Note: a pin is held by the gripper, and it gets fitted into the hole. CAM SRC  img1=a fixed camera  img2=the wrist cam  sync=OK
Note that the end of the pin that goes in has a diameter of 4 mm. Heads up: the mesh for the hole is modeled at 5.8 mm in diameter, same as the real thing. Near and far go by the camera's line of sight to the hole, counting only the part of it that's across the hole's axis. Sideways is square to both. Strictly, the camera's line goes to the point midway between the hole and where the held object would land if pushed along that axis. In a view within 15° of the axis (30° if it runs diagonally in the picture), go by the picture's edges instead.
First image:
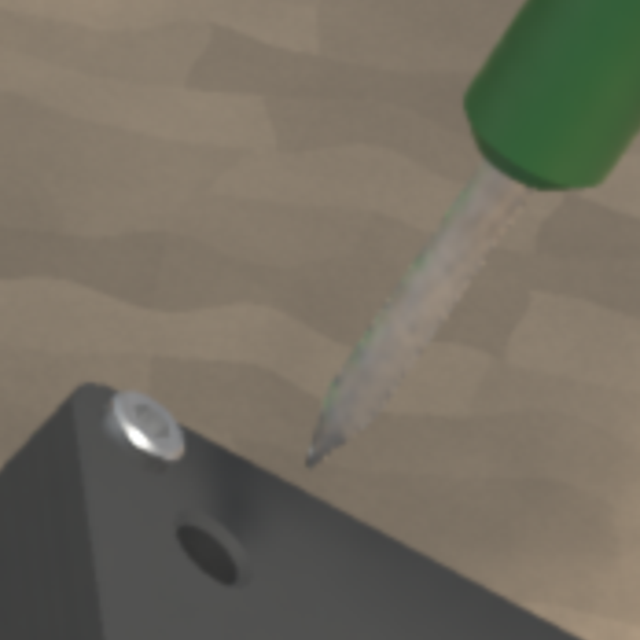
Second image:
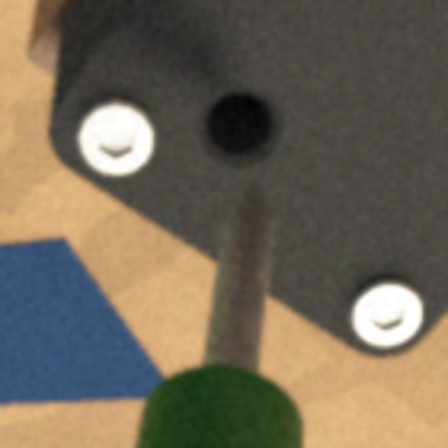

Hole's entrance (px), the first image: (213, 548)
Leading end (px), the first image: (309, 465)
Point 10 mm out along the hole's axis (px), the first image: (302, 460)
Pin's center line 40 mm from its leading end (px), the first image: (619, 12)
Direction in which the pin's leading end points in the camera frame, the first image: [-0.36, 0.66, 0.66]
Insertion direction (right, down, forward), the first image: [-0.53, 0.59, 0.62]
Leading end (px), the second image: (254, 180)
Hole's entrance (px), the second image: (239, 127)
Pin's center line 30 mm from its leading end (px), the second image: (222, 428)
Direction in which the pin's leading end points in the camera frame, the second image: [0.10, -0.70, 0.71]
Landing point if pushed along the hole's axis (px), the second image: (247, 130)
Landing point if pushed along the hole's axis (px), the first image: (216, 556)
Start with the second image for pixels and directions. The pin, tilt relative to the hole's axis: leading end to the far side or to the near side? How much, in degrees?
Near side, 7 degrees
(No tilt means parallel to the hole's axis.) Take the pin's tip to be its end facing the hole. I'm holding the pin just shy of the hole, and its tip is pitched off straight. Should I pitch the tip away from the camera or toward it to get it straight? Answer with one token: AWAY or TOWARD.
AWAY
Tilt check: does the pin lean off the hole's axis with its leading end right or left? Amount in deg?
Right, 8 degrees
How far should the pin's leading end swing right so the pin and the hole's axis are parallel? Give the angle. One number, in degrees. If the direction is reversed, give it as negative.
-8
